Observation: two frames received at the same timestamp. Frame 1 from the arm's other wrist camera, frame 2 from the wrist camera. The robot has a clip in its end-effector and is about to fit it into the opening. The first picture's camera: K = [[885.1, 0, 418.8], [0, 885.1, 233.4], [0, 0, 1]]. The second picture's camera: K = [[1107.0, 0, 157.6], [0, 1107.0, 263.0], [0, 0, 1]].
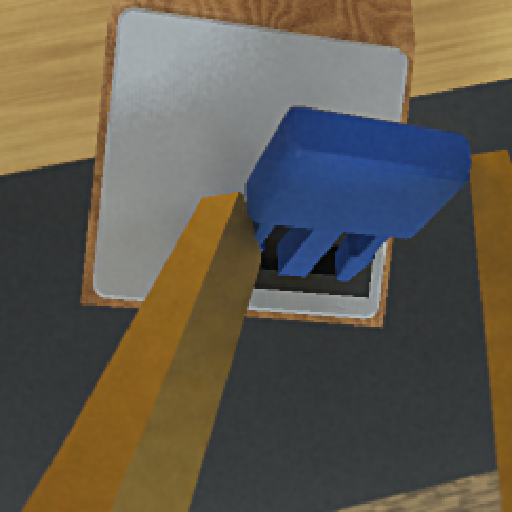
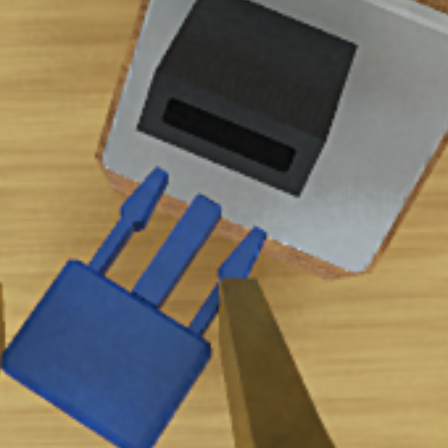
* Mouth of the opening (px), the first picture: (291, 256)
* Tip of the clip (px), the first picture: (290, 262)
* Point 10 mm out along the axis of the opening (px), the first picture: (296, 261)
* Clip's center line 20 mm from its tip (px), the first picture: (327, 215)
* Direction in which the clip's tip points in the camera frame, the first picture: [-0.43, 0.42, 0.80]
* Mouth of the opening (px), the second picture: (228, 135)
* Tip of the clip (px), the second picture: (210, 204)
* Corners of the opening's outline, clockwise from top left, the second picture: (169, 96), (298, 149), (286, 174), (160, 121)
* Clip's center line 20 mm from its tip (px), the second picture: (149, 294)
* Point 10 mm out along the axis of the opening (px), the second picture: (215, 164)
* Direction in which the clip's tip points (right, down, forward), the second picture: [0.55, -0.80, 0.25]
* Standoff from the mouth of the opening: 20 mm
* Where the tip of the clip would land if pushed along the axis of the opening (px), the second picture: (237, 143)
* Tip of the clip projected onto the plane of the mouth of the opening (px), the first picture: (281, 251)
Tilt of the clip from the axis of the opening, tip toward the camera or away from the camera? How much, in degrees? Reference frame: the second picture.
32° toward
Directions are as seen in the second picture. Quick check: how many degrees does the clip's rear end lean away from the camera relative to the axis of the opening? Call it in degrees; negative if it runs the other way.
+32
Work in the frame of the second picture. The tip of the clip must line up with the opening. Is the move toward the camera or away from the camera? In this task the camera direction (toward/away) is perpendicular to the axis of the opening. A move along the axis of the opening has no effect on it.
Toward
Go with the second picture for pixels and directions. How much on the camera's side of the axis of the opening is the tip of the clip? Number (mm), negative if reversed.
-1
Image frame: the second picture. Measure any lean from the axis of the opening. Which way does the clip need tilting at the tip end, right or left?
Left
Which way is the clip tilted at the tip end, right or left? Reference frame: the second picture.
Right
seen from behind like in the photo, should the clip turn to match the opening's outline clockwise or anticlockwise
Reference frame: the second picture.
clockwise
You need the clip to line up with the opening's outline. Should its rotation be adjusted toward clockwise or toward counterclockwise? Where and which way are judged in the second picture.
It should be adjusted toward clockwise.
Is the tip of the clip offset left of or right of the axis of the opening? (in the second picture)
Right
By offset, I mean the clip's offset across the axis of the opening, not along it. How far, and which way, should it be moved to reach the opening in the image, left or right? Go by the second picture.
2 mm left
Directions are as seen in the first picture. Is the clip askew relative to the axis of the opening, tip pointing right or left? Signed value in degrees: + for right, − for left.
-14
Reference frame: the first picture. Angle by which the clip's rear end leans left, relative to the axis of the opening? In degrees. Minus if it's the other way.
-14
